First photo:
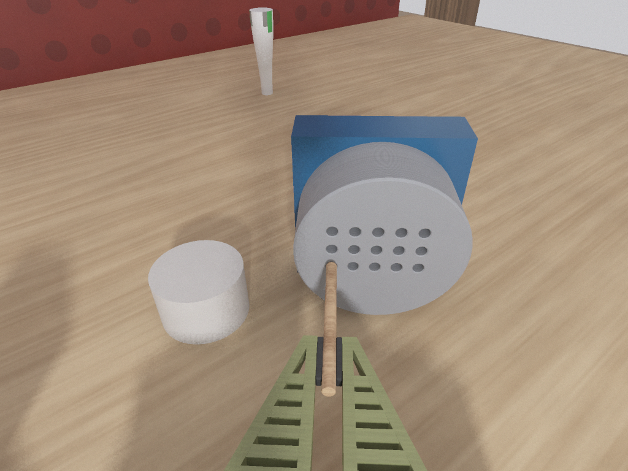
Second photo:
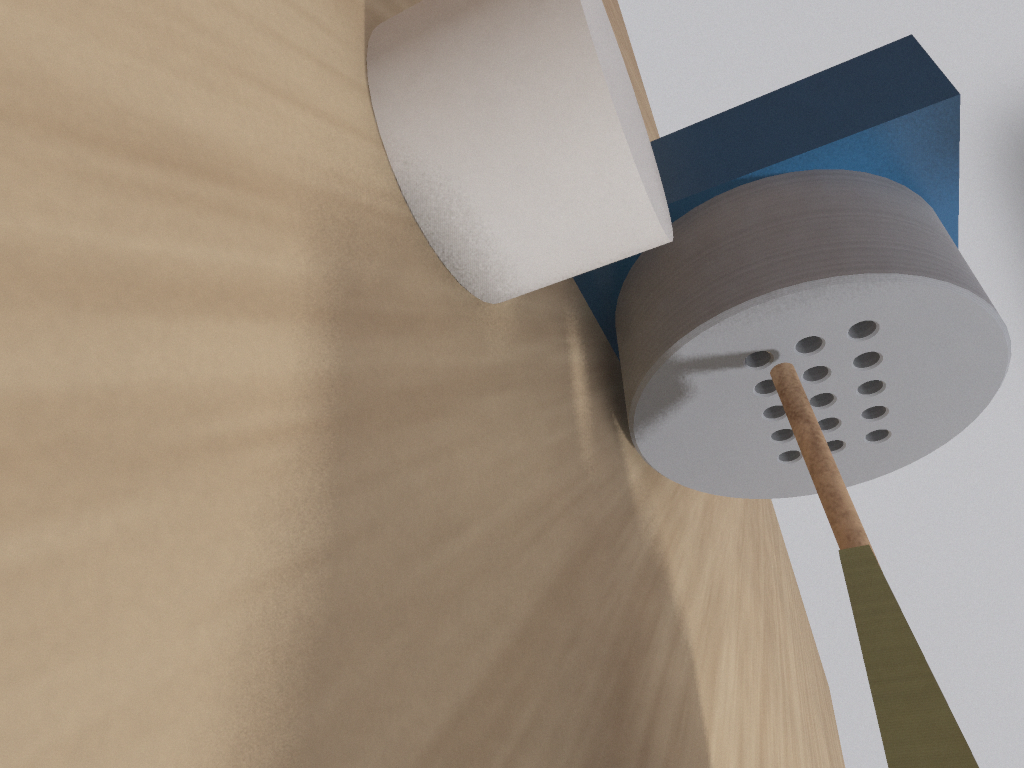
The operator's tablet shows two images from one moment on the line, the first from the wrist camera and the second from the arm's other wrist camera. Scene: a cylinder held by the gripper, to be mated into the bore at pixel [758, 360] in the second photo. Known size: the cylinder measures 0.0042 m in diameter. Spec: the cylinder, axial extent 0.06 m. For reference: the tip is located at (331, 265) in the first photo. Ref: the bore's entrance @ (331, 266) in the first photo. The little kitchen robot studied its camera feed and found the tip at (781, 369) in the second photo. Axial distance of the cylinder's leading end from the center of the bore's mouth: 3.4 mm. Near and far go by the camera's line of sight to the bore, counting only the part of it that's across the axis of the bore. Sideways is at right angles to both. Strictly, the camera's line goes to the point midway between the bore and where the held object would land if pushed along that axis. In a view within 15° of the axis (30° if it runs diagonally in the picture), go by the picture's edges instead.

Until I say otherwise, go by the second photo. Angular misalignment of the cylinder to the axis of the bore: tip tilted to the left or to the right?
left

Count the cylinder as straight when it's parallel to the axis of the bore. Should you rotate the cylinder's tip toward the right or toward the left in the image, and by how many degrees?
Toward the right, 3°
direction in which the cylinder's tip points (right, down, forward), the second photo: [-0.05, -0.76, 0.65]
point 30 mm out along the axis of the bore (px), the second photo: (801, 503)
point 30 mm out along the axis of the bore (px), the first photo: (330, 321)
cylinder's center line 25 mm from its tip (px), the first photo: (330, 308)
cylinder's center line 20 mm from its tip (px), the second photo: (819, 460)
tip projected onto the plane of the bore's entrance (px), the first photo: (331, 260)
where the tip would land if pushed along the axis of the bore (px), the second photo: (777, 355)
